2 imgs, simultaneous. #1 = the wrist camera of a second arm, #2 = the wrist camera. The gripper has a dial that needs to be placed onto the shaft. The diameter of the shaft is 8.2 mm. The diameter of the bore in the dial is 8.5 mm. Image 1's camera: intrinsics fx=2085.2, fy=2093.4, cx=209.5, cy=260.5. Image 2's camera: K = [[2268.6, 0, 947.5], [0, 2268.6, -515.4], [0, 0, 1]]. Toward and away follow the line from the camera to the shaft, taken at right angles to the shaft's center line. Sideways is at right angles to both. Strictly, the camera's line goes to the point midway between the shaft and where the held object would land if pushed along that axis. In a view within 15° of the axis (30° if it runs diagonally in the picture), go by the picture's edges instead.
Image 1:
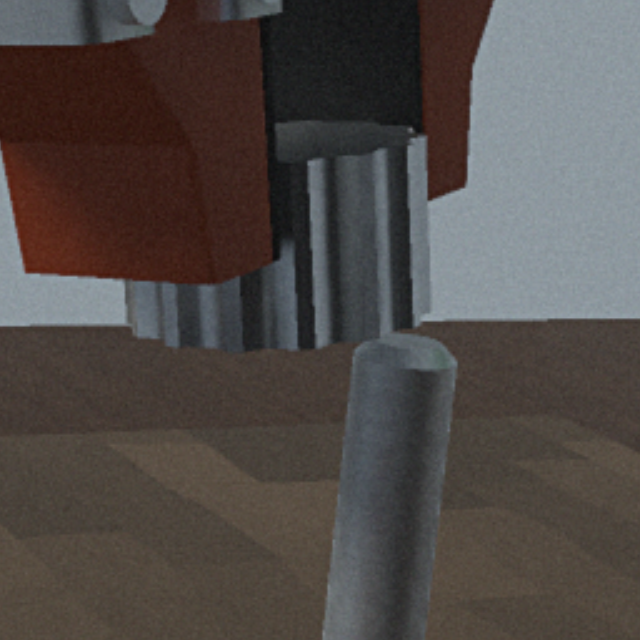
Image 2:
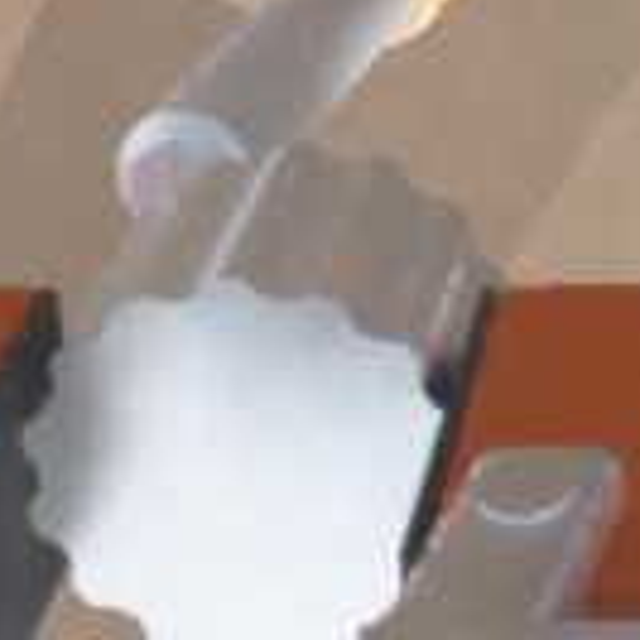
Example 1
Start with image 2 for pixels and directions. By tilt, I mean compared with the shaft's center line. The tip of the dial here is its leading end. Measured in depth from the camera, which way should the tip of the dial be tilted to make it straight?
Away from the camera

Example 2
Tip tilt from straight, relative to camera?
2° toward the camera.

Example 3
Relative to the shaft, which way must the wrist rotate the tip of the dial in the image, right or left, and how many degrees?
Right, 8 degrees

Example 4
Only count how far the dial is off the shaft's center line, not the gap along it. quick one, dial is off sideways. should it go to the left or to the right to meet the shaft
to the left

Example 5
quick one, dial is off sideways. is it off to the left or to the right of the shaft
to the right

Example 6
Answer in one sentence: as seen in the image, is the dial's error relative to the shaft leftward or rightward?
Its error is rightward.
